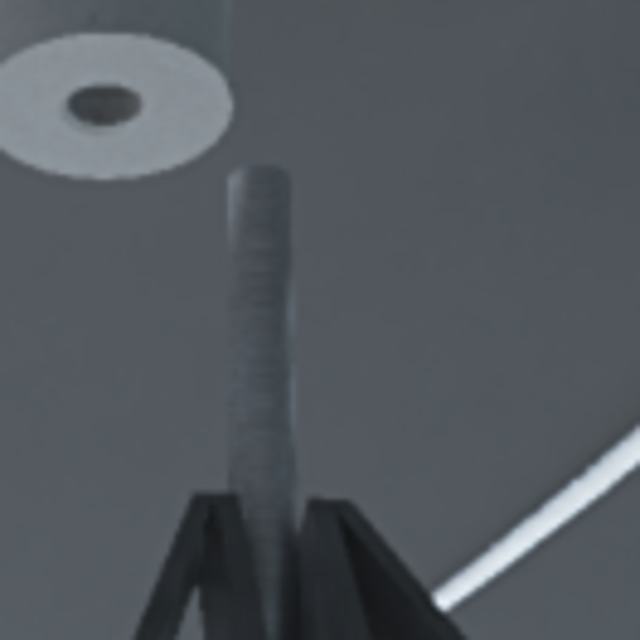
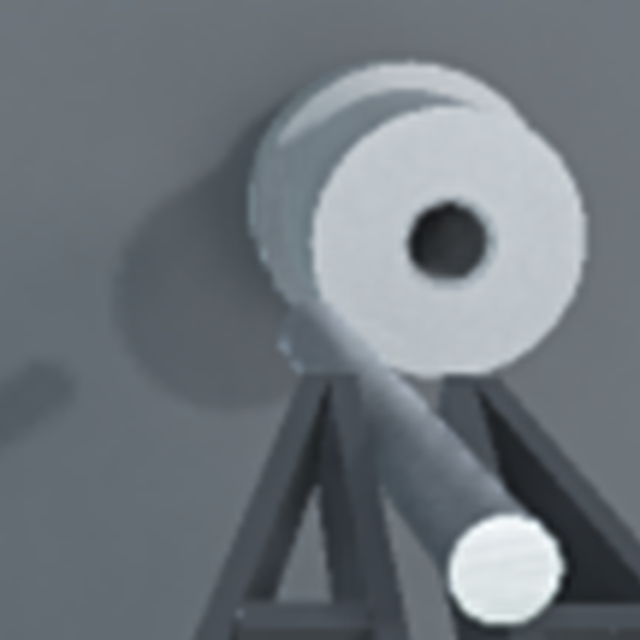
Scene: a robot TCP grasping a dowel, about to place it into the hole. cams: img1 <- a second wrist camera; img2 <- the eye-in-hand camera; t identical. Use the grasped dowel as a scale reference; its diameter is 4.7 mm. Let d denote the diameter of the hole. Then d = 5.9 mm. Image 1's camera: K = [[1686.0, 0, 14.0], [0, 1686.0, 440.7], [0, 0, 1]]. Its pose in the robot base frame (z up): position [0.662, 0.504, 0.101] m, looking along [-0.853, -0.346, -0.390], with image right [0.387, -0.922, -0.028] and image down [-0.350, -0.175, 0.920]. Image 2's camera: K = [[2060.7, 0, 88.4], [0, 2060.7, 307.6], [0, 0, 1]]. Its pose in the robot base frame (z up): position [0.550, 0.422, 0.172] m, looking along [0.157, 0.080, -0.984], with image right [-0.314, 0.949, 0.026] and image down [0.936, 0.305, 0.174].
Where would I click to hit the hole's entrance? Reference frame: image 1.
(104, 110)
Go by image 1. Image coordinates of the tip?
(258, 181)
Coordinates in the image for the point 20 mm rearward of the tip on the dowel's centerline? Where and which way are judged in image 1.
(262, 429)
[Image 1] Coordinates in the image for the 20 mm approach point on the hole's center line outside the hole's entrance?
(102, 340)
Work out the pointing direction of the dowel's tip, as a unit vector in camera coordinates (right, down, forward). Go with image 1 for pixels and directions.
[0.05, -0.92, 0.39]
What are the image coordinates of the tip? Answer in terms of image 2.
(313, 333)
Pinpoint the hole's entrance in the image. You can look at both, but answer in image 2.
(448, 243)
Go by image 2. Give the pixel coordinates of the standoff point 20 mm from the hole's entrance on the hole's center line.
(511, 289)
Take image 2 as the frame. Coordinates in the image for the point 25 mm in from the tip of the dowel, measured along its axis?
(380, 416)
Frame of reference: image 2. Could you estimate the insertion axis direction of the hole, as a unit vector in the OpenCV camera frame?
[-0.03, -0.17, 0.98]
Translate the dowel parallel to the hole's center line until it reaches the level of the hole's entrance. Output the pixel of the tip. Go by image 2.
(297, 311)
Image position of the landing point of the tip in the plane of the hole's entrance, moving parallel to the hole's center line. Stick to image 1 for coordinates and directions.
(255, 83)
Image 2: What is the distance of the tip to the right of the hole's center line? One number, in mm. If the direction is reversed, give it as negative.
-11
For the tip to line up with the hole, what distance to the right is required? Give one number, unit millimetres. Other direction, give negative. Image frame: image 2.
11
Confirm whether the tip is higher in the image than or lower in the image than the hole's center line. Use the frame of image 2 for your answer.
lower
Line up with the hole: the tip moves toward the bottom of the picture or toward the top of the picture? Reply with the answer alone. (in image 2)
up
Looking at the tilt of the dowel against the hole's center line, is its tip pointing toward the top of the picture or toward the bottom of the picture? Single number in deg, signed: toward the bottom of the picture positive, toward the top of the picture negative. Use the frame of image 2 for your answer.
0
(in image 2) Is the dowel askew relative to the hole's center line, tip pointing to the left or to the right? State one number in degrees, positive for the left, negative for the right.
1
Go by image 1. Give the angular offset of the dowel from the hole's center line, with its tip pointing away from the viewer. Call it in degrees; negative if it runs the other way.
0
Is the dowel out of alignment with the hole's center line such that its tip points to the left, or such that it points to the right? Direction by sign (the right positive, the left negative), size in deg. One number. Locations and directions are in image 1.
1
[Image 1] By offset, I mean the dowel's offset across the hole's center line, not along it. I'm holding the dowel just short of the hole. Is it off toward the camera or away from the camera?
It's off toward the camera.
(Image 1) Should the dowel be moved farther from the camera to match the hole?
Yes
